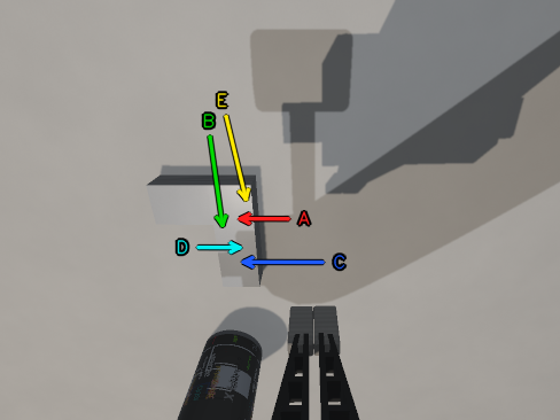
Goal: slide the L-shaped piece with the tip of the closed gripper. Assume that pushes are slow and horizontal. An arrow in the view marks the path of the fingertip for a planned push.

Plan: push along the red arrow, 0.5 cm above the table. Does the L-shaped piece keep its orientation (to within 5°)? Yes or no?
Yes
